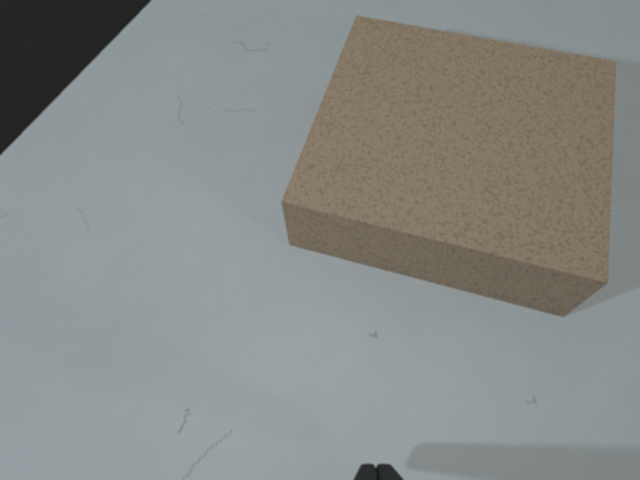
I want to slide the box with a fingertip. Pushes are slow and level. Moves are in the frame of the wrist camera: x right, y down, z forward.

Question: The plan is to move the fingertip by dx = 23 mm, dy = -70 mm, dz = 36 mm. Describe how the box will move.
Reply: It slides along with almost no turn.
